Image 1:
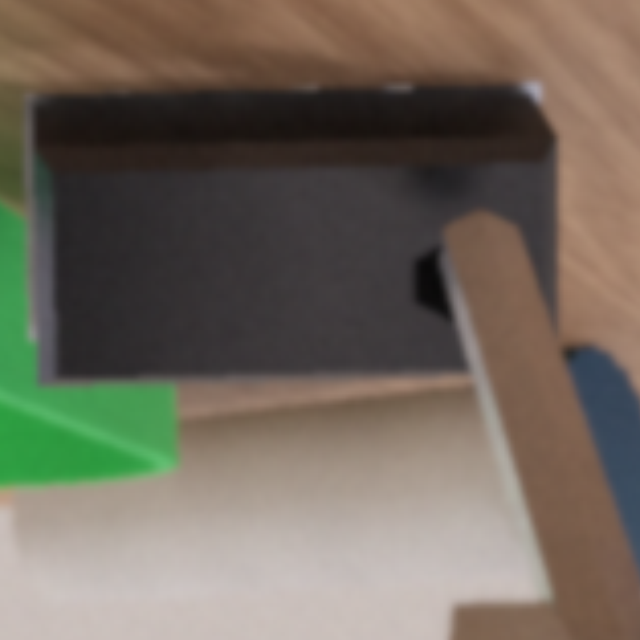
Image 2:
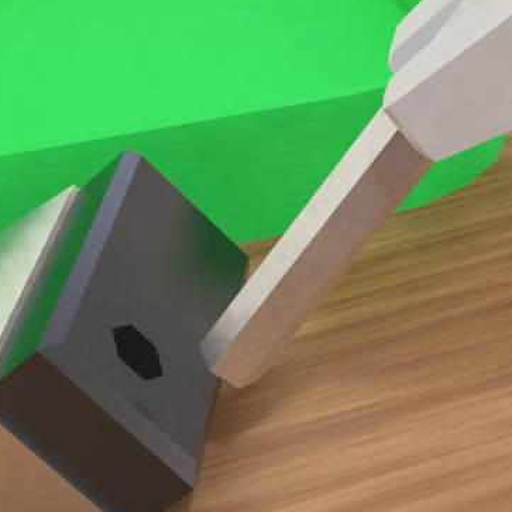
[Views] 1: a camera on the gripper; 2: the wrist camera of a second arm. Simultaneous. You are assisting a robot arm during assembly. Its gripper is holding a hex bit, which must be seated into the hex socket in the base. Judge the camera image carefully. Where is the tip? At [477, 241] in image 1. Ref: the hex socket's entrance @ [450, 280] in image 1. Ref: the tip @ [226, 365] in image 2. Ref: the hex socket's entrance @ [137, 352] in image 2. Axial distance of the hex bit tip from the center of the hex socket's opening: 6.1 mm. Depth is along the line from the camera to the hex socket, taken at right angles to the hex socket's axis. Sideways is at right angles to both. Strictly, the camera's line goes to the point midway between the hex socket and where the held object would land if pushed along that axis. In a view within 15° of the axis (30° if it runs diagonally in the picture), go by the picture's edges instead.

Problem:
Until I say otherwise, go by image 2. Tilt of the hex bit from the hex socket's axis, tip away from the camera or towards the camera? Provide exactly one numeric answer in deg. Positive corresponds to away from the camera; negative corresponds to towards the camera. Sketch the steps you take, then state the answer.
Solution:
If it were straight, the hex bit would be seen about 62° from end-on
It's seen about 58° from end-on
Its back end leans 62 - 58 = 4° towards the camera, so its tip points away from the camera
So: 4
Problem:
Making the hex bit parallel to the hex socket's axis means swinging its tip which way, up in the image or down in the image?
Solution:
up
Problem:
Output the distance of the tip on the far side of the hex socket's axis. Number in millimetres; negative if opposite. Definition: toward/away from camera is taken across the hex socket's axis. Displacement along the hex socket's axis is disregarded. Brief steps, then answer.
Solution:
Image 2: tip at [226, 365], hex socket at [137, 352]
Image 1: tip at [477, 241], hex socket at [450, 280]
Let g be the gap along the axis, d the offset away from image 2's camera, and s the offset downward in image 2
s ≈ 6.4 mm
In image 2 it looks 5.9 mm out along the axis: 0.86 g + 0.5 d - 0.01 s = 5.9
In image 1 it looks -1.8 mm out along the axis: 0.51 g - 0.56 d - 0.66 s = -1.8
Solving: g = 6.2 mm, d = 1.3 mm
So: 1.3
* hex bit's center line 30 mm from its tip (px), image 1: [583, 572]
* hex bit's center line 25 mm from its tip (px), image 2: [374, 177]
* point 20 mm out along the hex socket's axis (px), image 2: [284, 234]
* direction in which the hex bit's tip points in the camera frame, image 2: [-0.51, 0.68, 0.52]
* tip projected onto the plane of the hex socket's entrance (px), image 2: [183, 398]
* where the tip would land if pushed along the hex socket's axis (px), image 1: [460, 204]
